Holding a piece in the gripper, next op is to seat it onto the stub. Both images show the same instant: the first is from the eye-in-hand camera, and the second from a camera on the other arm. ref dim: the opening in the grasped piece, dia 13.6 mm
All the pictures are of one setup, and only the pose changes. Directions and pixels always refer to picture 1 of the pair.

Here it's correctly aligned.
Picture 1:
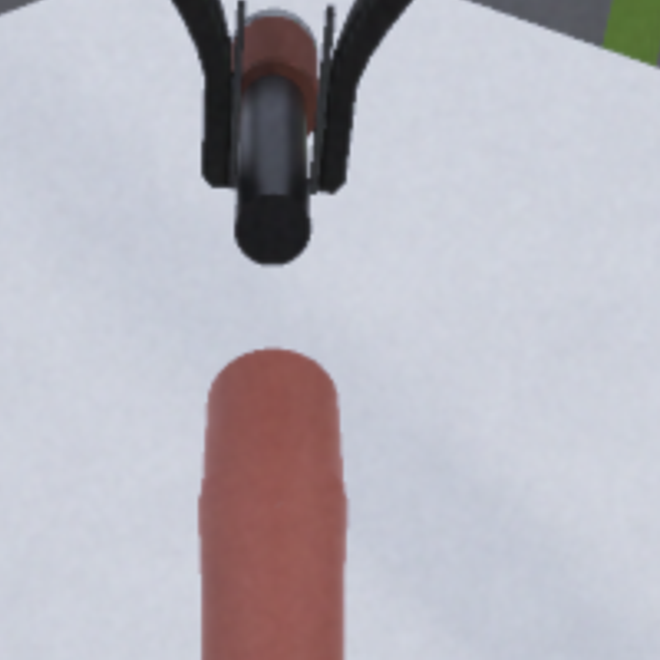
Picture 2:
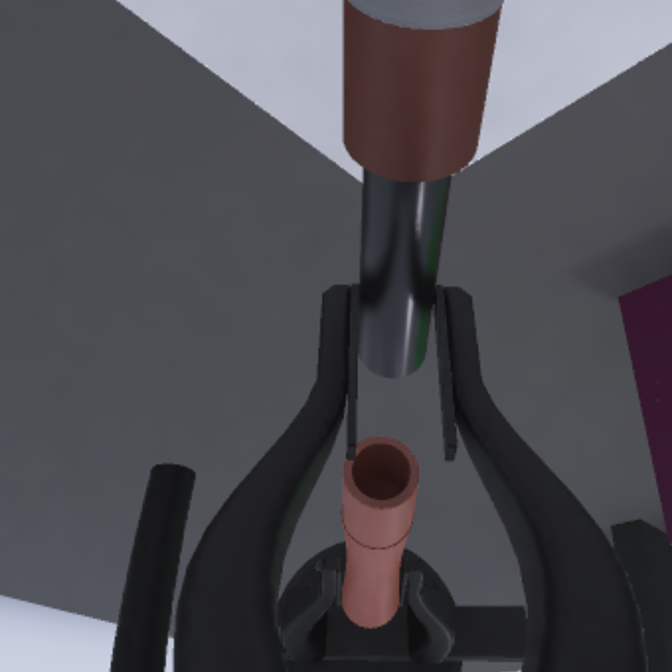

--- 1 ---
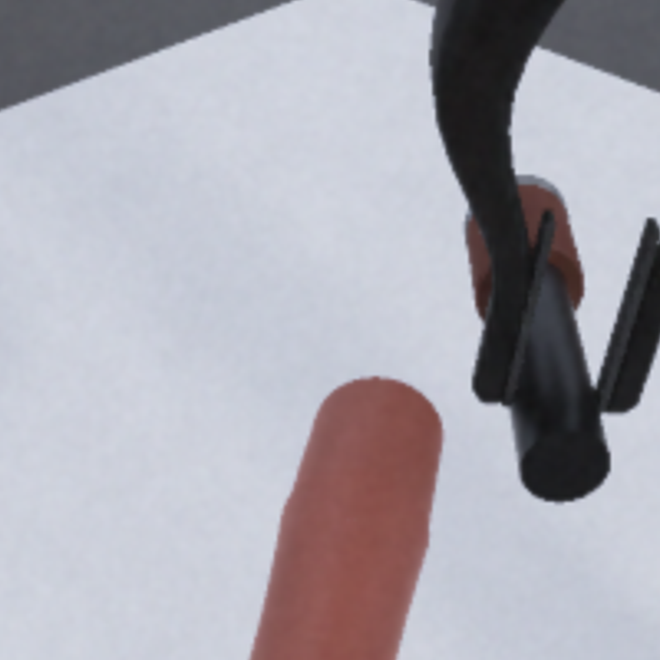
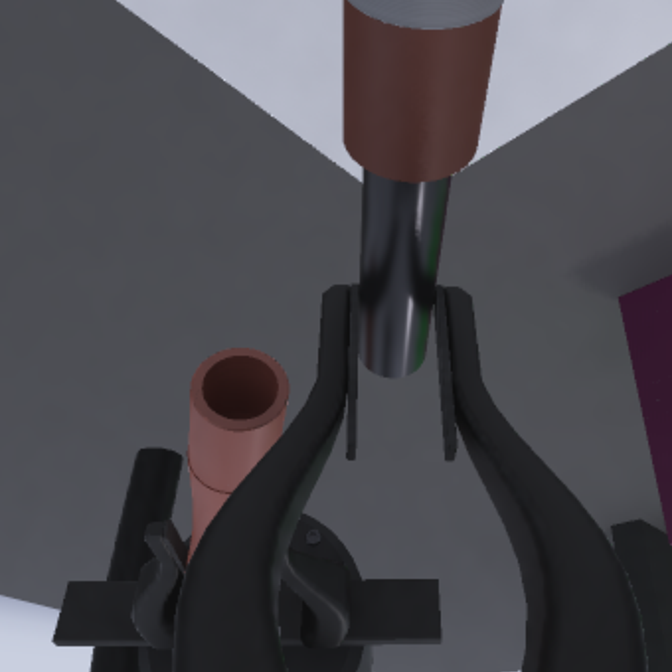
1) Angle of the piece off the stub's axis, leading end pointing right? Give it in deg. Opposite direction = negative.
8
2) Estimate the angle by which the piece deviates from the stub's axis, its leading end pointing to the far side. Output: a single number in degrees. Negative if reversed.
5
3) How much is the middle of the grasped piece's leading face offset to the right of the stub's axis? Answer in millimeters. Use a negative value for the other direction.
-24.5
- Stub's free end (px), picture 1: [564, 467]
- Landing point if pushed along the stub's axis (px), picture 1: [377, 416]
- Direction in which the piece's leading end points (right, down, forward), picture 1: [0.22, -0.65, 0.73]
